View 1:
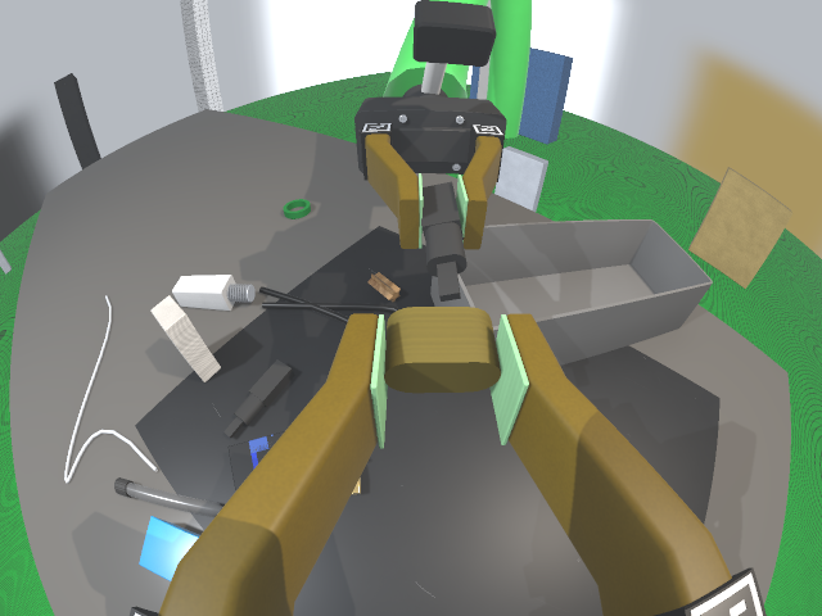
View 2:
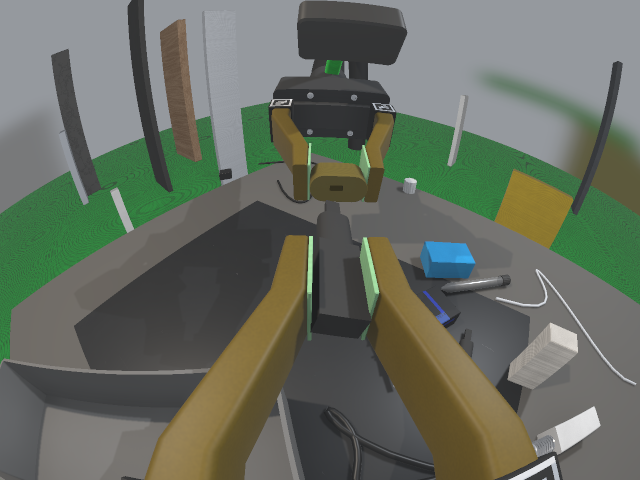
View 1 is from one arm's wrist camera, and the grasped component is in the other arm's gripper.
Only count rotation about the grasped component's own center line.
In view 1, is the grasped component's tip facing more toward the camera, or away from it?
Toward
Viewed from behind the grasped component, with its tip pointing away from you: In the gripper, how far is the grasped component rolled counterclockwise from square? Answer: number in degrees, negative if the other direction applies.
-14.3
